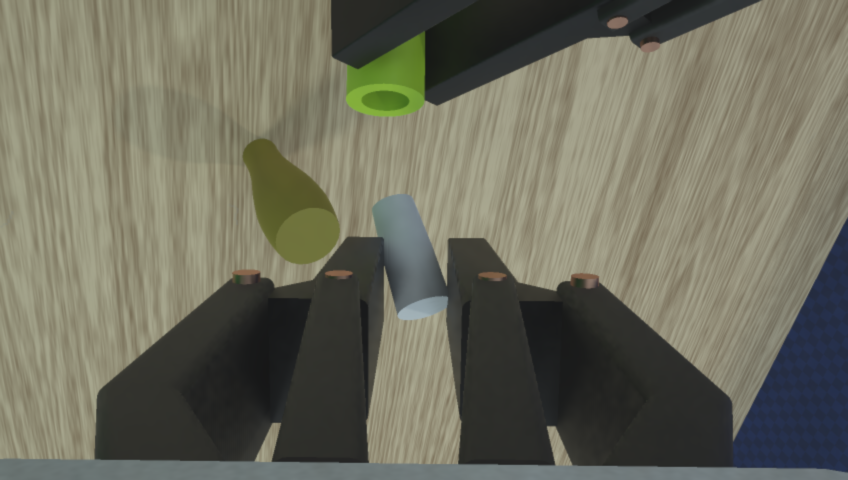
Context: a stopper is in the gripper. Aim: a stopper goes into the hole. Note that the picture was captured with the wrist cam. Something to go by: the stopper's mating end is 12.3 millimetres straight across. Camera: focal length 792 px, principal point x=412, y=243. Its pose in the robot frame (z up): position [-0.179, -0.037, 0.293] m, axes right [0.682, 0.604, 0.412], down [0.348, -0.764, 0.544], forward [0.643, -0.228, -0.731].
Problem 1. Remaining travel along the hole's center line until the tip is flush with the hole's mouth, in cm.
2.97 cm

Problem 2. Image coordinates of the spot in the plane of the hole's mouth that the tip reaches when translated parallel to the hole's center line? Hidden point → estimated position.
x=394, y=92

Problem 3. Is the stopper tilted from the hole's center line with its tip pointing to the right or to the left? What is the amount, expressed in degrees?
Left, 16°

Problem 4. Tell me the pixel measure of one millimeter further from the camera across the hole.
1.6

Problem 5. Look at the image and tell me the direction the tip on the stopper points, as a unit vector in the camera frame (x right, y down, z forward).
[-0.28, -0.88, 0.39]

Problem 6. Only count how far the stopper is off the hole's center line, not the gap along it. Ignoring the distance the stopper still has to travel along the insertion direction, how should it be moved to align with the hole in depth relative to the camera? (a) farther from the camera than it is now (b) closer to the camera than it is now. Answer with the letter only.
a

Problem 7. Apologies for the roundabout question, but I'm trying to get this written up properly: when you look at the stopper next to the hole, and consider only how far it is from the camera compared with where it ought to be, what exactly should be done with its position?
Move it farther from the camera

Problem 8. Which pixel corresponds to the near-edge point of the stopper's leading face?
x=391, y=195

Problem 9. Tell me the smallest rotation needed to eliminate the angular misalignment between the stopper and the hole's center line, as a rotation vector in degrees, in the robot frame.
[18, -1, -6]

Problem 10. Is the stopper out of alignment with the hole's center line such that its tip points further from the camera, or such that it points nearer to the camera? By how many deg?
Further, 10°

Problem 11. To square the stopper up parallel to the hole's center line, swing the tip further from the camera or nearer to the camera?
Nearer

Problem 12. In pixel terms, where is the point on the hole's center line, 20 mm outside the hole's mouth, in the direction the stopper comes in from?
x=383, y=174

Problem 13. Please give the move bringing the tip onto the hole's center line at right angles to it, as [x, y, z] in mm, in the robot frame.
[2.0, -3.6, -4.0]

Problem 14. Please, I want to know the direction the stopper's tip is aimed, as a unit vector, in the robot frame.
[-0.24, 0.41, -0.88]

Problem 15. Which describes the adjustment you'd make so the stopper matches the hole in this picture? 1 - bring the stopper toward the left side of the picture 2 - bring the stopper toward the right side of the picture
1

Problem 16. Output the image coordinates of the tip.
x=392, y=205
